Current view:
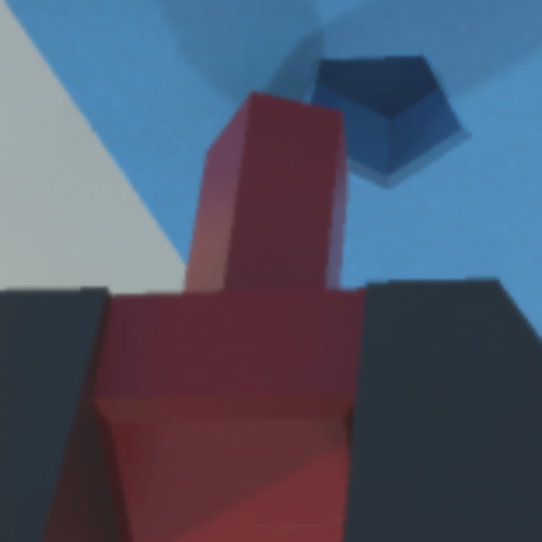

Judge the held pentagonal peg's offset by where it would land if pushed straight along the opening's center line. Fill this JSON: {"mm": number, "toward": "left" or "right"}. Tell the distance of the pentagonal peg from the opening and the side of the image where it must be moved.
{"mm": 6.7, "toward": "right"}

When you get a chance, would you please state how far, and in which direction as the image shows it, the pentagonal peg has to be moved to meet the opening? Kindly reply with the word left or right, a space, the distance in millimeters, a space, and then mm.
right 6.7 mm

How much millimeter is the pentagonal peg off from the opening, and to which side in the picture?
6.7 mm to the left

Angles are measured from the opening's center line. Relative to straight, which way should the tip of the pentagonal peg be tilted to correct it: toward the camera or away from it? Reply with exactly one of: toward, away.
toward

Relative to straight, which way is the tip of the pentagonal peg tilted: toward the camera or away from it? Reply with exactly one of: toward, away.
away

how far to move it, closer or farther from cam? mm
closer, 1.1 mm

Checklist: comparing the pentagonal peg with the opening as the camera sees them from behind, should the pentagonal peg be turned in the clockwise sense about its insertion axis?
No
